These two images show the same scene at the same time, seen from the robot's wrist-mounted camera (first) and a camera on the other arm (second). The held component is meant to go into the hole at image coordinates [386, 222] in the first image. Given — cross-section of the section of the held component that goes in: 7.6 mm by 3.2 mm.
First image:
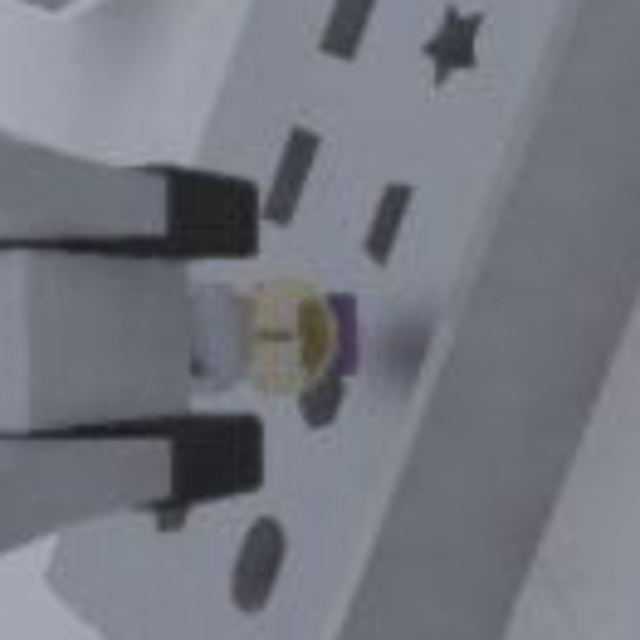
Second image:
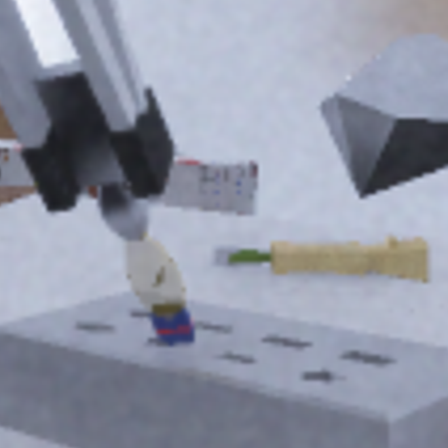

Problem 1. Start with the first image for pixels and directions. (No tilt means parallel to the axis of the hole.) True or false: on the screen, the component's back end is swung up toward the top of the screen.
False
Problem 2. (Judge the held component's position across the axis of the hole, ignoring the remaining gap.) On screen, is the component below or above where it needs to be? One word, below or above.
below
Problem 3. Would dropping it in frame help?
No
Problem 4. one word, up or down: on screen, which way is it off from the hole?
down
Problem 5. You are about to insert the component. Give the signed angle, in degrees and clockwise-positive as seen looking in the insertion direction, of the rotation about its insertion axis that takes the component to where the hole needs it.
+23°
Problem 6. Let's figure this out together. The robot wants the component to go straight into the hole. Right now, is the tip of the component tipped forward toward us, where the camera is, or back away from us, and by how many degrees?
Back away from us, 32 degrees.
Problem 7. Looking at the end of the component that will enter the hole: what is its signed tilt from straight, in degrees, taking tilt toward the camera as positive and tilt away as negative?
-32°
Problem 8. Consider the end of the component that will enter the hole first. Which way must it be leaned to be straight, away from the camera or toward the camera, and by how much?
Toward the camera, 32°
